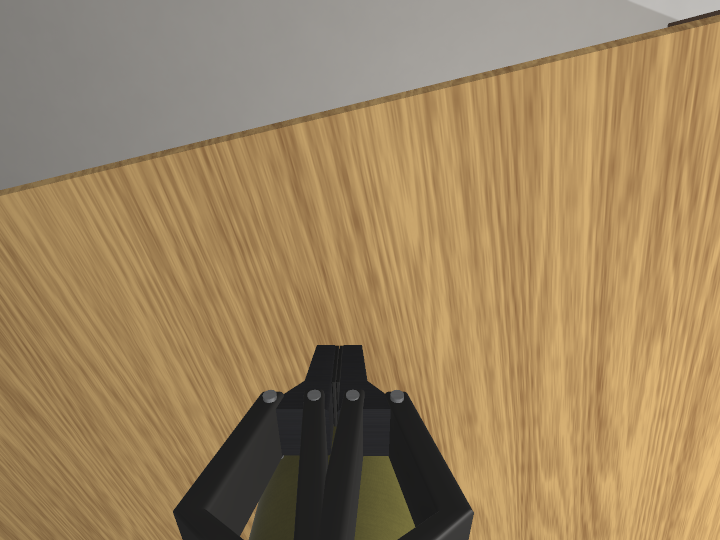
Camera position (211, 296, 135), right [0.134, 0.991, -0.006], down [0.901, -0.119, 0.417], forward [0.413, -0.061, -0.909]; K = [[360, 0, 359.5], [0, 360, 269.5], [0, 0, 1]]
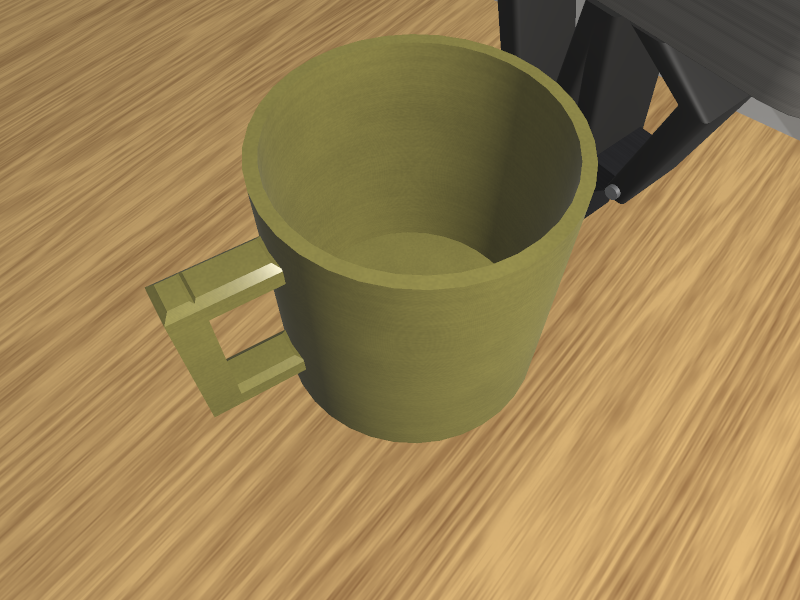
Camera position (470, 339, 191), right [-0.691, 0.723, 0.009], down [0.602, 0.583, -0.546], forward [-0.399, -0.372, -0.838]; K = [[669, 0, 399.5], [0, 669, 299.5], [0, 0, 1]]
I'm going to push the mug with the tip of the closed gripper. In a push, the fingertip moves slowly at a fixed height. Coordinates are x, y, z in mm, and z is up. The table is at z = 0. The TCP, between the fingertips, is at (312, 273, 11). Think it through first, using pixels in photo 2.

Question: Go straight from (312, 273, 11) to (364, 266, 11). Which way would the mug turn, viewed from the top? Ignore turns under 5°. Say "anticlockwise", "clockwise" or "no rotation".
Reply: Center of mass: (396, 274)
Path: (567, 200) to (457, 275)
The line of the push goes through the center of mass.
That leaves almost no lever to turn it.
Answer: no rotation
